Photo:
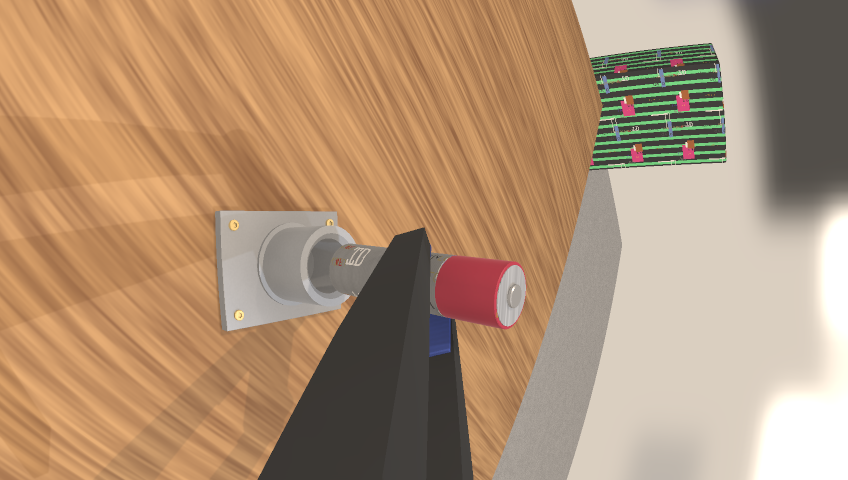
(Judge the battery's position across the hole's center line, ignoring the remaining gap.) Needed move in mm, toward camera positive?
-0.8 mm

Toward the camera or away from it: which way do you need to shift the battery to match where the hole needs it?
Away

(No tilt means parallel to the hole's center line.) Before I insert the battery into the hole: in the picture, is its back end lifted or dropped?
Dropped

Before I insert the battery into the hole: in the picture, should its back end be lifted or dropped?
Lifted

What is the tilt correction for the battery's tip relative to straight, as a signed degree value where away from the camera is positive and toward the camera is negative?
-3°

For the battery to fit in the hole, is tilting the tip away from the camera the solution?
No

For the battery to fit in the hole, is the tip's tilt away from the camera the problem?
Yes

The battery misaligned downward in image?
Yes

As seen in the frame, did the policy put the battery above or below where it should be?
Below

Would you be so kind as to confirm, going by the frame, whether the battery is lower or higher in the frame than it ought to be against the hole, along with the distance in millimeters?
Lower, 0.7 mm
